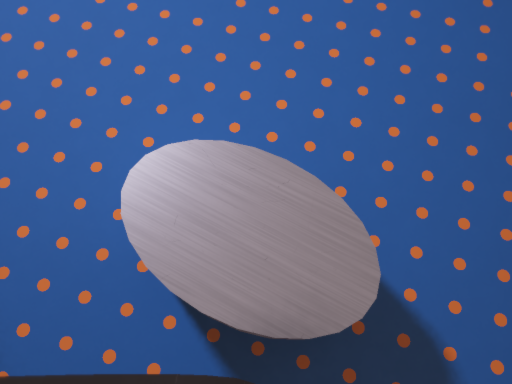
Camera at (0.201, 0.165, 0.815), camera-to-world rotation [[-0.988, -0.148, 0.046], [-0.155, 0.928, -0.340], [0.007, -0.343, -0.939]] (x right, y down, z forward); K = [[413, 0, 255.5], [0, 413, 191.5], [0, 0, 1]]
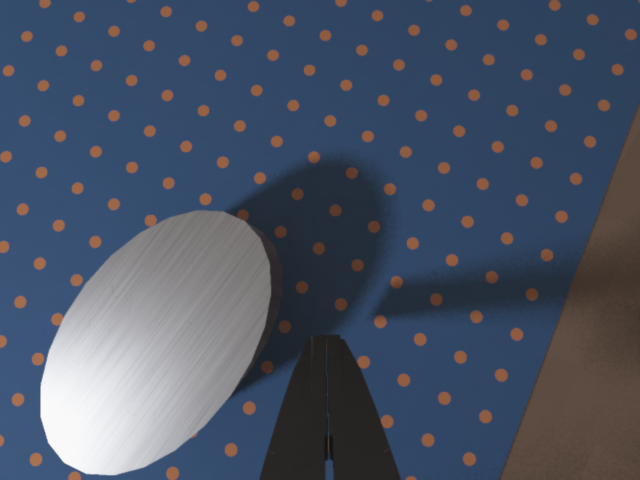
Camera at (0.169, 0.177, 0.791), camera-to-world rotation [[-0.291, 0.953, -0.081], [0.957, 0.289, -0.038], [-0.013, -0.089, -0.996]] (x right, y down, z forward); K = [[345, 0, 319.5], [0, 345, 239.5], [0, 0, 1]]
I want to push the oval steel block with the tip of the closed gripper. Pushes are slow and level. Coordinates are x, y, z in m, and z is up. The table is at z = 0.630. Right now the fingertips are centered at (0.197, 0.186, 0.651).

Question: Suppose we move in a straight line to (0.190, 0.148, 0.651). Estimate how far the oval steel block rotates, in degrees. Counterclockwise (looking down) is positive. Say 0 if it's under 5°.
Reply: 15
